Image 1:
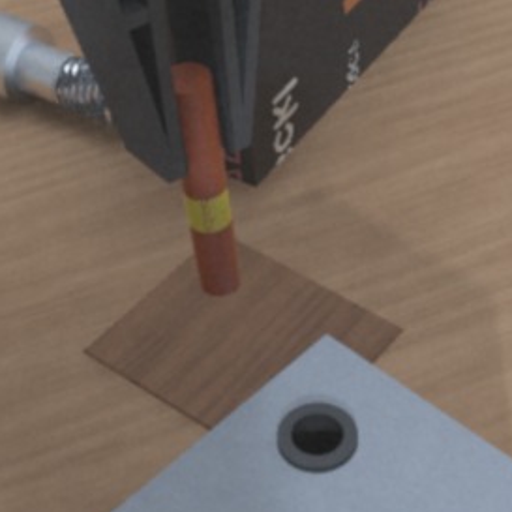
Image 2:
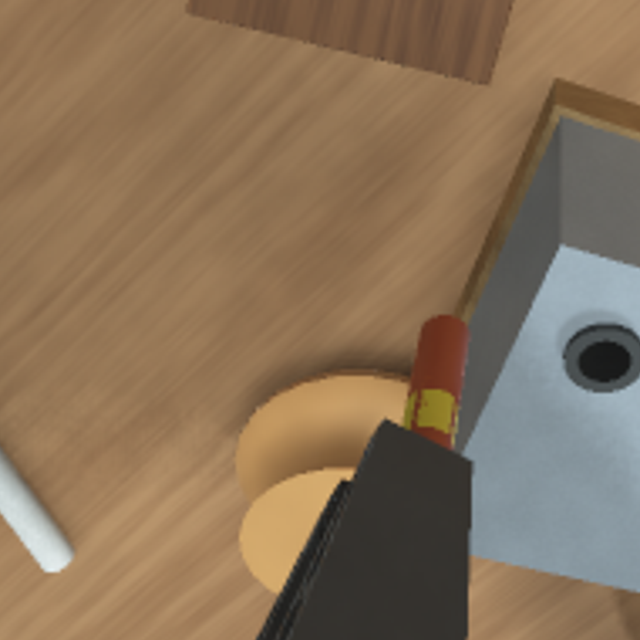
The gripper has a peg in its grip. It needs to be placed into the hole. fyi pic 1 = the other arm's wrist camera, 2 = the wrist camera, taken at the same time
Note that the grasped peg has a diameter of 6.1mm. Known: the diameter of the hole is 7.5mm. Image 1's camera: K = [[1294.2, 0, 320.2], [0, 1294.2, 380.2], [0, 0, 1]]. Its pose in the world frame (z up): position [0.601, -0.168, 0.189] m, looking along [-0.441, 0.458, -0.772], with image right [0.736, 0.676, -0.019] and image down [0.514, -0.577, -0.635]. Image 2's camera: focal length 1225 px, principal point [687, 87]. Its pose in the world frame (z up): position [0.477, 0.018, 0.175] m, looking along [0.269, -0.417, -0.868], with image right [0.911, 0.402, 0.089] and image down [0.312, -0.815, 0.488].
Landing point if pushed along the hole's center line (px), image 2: [451, 284]
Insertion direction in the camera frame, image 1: [0.02, 0.63, 0.77]
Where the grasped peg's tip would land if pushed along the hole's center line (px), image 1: [225, 326]
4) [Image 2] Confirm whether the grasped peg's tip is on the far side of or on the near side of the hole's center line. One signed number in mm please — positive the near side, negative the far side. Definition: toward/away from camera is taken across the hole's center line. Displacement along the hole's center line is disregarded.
13.1
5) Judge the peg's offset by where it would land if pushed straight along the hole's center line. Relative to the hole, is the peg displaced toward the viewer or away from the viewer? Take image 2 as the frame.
Toward the viewer
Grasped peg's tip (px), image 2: [445, 334]
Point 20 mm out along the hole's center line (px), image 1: [314, 340]
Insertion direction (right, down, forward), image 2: [-0.09, -0.49, 0.87]
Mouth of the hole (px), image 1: [317, 434]
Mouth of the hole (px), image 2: [604, 361]
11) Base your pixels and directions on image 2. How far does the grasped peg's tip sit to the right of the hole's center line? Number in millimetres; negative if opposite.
-21.0
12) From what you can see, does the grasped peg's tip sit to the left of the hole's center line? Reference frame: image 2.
Yes
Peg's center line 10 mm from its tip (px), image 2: [435, 391]
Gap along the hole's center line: 9.9 mm
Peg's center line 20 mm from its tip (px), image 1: [203, 177]
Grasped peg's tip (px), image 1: [220, 281]
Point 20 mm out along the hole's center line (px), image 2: [609, 471]
